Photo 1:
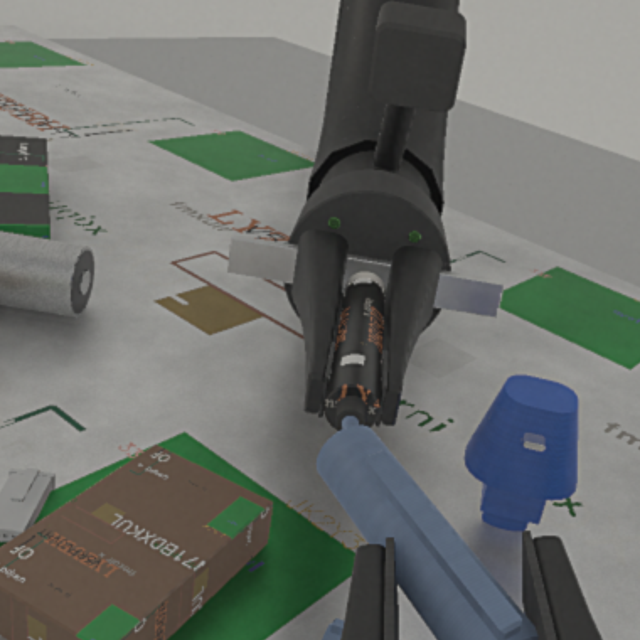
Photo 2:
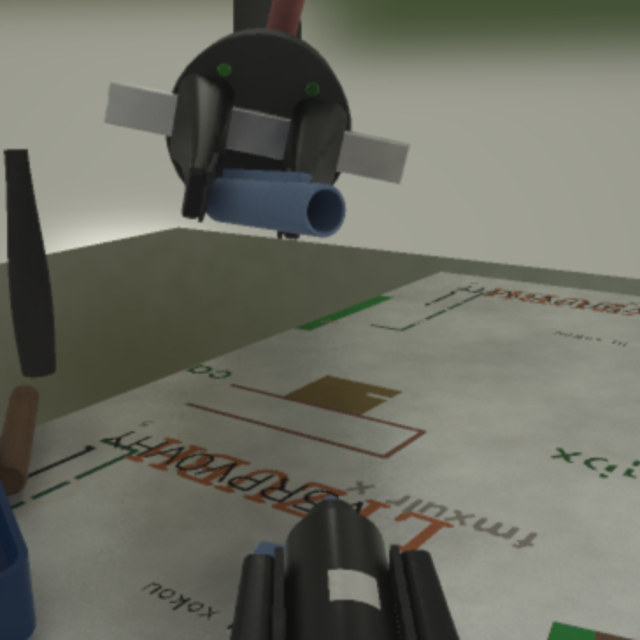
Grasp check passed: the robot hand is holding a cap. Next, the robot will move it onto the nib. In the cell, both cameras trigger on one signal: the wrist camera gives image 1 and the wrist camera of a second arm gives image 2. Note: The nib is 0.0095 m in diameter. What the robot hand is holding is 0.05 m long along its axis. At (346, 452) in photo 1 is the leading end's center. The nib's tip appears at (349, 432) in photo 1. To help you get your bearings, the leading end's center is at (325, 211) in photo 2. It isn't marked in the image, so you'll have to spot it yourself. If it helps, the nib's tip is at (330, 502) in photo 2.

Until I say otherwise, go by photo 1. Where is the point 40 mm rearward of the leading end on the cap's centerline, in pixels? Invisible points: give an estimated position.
(473, 618)

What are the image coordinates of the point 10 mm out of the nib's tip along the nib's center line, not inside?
(347, 451)

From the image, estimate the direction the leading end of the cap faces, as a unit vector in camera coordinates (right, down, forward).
[-0.52, -0.51, 0.69]

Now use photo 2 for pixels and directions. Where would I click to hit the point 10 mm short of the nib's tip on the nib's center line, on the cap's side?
(328, 472)

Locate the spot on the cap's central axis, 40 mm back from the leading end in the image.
(239, 201)

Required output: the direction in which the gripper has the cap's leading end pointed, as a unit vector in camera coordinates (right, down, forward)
[0.55, 0.16, -0.82]

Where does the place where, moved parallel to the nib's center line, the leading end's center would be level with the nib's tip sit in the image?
(342, 320)

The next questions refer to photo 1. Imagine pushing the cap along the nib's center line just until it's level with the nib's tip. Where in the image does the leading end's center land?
(361, 316)

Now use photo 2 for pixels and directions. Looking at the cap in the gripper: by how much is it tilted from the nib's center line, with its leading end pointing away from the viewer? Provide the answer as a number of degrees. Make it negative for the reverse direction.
-6

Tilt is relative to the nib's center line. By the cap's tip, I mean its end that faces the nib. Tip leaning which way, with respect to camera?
Toward the camera.

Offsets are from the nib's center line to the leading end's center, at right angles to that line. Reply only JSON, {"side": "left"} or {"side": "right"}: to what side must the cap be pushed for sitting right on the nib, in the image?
{"side": "left"}

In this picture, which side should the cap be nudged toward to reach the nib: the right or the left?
It should be nudged toward the left.

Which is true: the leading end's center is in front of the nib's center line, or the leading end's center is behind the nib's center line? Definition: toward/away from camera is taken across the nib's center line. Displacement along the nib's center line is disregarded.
In front

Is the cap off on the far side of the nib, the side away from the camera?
No

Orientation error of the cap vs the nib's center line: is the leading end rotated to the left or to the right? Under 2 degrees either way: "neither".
Right
